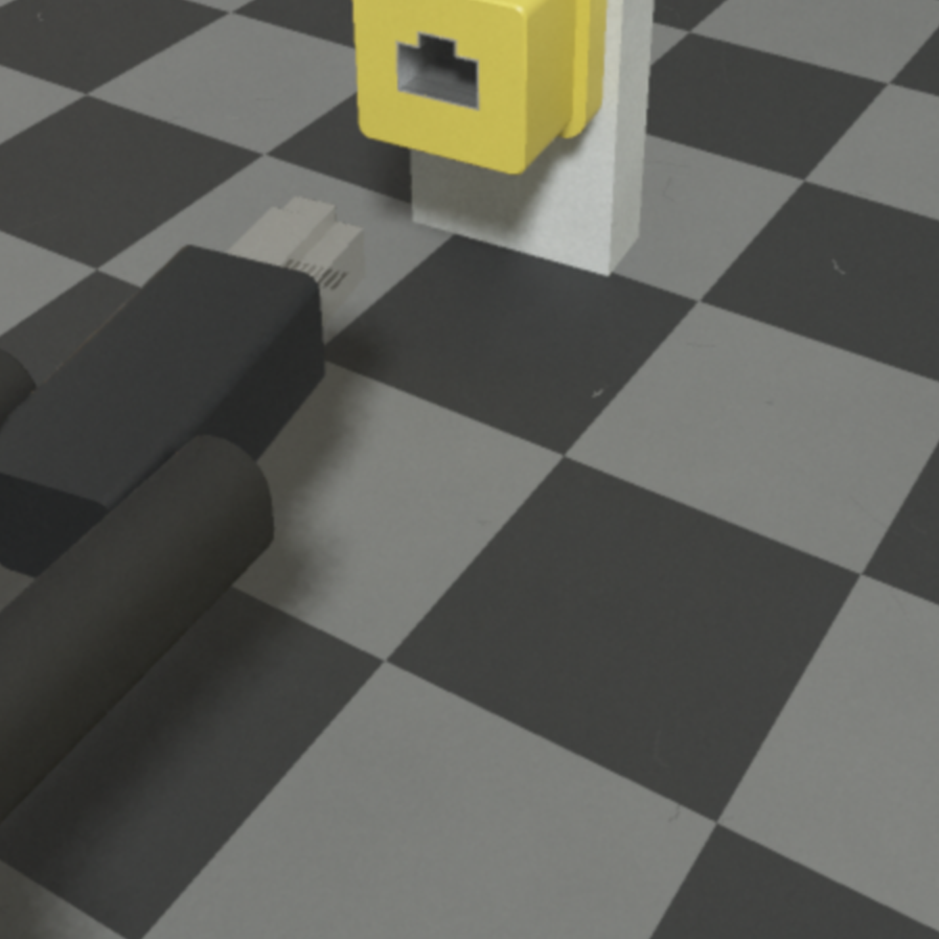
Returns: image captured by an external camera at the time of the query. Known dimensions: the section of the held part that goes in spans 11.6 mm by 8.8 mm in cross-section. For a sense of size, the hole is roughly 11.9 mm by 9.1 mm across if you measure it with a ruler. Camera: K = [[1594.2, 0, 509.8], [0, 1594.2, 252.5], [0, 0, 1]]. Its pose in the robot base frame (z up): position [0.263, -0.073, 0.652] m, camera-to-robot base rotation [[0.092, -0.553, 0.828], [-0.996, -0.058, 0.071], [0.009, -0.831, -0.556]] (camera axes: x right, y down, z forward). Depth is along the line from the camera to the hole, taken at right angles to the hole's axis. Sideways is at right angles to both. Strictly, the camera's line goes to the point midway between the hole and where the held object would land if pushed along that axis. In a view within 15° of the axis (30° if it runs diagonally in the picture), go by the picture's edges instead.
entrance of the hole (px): (437, 75)
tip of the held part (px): (319, 240)
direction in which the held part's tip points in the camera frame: [0.37, -0.51, 0.78]
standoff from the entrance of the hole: 39 mm
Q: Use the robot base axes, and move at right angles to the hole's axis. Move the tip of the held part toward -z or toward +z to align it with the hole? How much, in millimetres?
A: 2 mm +z
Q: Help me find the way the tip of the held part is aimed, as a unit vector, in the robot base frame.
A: [0.96, -0.28, 0.00]
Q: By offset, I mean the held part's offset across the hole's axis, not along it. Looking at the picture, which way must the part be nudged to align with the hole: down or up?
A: Up
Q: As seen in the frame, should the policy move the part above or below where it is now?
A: Above
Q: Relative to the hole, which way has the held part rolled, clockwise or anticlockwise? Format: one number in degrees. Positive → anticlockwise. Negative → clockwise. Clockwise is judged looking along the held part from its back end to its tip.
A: 0
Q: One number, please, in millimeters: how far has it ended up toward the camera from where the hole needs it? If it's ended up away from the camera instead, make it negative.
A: +3 mm
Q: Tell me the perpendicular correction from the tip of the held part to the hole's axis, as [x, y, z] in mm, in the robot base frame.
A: [2.1, 5.4, 1.5]
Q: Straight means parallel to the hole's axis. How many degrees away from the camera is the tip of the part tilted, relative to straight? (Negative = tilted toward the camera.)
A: 3°
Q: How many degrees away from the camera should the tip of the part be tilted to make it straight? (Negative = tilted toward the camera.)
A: -3°
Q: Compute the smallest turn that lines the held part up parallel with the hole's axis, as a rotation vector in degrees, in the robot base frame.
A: [0, 0, -5]
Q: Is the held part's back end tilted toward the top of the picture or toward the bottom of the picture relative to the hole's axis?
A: down
